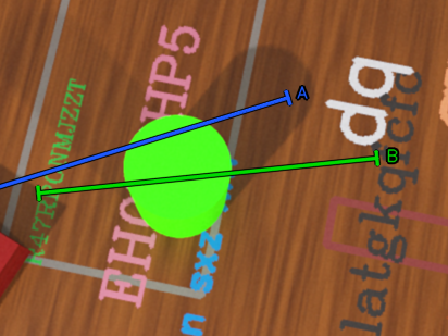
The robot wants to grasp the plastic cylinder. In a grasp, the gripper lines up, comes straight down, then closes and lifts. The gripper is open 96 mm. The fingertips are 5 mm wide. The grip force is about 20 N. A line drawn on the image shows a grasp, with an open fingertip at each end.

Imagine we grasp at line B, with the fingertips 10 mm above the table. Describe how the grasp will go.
It's held firmly, and lifts cleanly.
